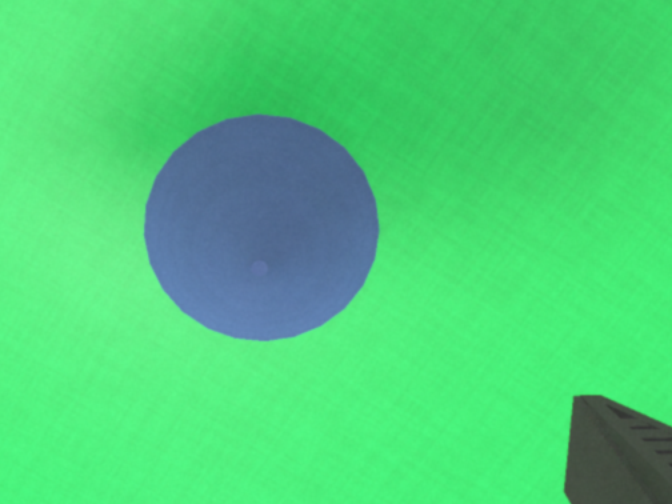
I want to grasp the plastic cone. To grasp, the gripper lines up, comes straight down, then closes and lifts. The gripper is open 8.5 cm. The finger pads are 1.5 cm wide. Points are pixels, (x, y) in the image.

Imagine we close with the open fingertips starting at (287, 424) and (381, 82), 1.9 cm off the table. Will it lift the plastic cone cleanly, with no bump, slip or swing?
No.
